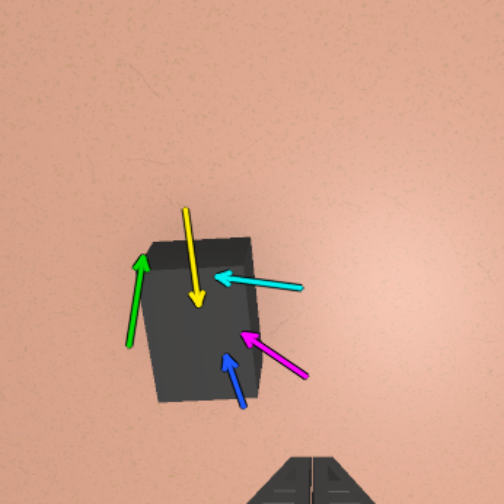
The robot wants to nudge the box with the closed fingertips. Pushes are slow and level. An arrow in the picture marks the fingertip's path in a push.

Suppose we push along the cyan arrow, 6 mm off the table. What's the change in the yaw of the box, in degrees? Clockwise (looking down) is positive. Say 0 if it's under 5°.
-38
